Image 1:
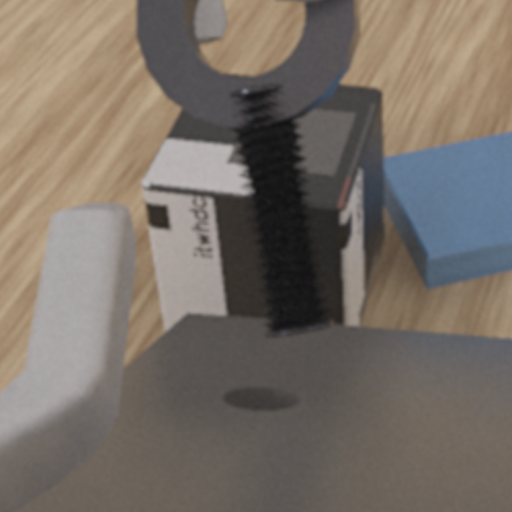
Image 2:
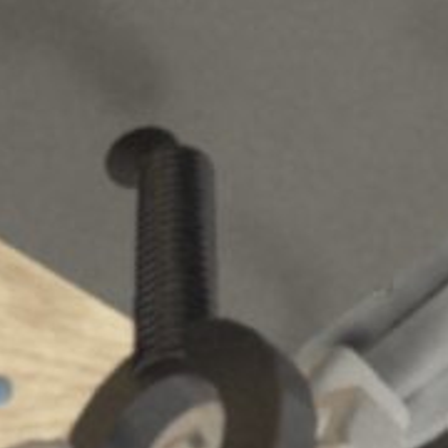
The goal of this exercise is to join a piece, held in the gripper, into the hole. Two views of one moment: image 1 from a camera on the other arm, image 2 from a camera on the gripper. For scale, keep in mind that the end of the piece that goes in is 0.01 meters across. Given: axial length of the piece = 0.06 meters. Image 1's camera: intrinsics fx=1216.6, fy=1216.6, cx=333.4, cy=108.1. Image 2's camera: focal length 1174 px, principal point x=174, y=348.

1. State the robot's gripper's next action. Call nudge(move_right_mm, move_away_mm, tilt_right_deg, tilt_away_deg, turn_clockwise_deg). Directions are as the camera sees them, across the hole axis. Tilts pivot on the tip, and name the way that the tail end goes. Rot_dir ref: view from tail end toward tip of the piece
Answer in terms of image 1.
nudge(-4.8, -1.4, 12, -10, 0)
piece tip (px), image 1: x=299, y=331
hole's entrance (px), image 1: x=261, y=398
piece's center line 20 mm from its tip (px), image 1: x=276, y=187
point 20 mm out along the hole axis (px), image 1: x=267, y=253
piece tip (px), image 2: x=175, y=171
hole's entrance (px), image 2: x=143, y=158
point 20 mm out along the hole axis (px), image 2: x=183, y=258
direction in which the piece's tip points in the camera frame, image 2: [0.00, -0.77, 0.63]
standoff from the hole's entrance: 9 mm
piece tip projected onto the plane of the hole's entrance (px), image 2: x=157, y=128
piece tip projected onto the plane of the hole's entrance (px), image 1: x=296, y=396
